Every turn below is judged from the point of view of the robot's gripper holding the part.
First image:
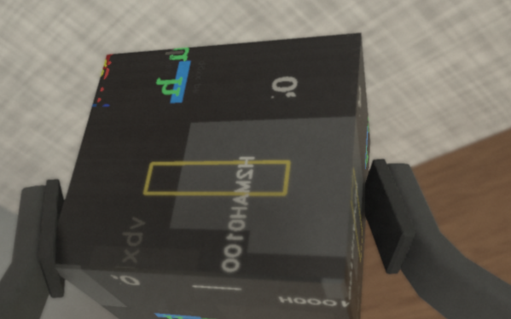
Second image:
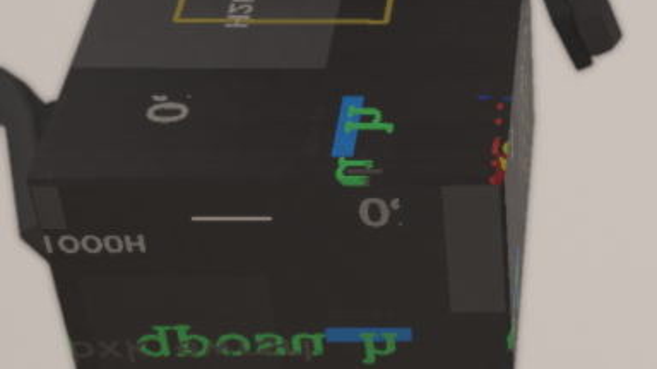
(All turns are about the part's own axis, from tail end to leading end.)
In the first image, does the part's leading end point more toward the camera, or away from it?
away
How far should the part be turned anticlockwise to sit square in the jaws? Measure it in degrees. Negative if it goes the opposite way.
-19
